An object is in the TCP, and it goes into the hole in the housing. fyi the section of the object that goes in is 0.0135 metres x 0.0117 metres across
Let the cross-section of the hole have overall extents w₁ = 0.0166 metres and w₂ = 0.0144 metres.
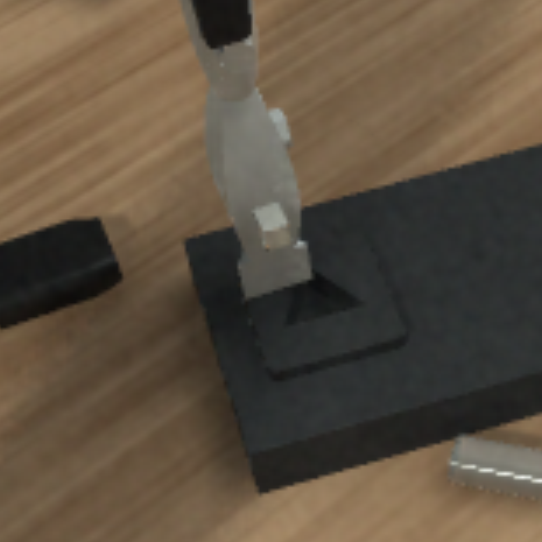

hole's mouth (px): [318, 298]
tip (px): [273, 276]
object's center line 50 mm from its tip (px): [228, 57]
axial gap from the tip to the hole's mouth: 2 mm
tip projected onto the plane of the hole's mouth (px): [275, 283]
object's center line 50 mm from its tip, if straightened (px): [233, 63]
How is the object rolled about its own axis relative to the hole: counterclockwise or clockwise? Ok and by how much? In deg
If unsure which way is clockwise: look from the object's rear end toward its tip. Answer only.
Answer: counterclockwise, 3 degrees
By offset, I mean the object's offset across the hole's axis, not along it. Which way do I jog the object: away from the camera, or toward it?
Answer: toward
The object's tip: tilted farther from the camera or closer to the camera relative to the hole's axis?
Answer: closer
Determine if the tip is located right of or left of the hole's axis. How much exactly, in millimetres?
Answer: left, 8 mm
